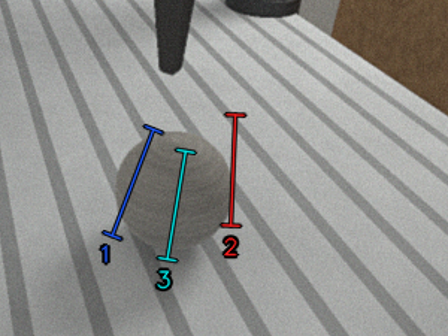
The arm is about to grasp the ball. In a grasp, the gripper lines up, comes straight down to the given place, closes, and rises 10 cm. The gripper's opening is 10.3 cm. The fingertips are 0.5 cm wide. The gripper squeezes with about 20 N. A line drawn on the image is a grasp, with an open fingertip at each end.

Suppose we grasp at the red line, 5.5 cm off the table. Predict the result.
The fingers miss it, and close on air.
